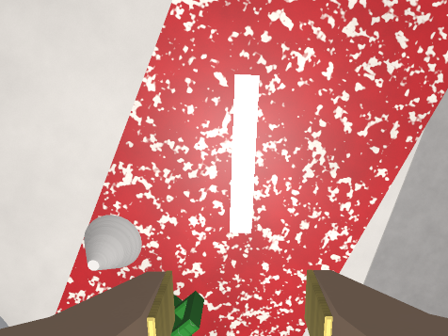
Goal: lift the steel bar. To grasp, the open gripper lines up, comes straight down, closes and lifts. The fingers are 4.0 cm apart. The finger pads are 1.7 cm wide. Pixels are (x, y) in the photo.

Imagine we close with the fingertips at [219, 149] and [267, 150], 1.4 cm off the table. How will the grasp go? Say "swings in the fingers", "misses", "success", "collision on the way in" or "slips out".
success
